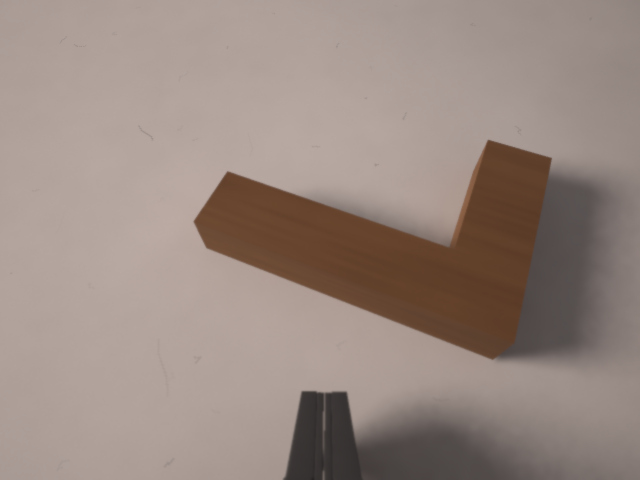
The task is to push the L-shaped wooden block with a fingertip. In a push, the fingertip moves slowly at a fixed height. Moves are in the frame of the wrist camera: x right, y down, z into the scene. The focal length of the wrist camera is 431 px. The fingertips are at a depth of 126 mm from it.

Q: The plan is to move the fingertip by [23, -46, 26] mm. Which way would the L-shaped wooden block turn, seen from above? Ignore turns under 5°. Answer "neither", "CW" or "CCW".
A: neither

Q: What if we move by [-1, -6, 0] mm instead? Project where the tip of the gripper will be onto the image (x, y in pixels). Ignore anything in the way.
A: [321, 402]
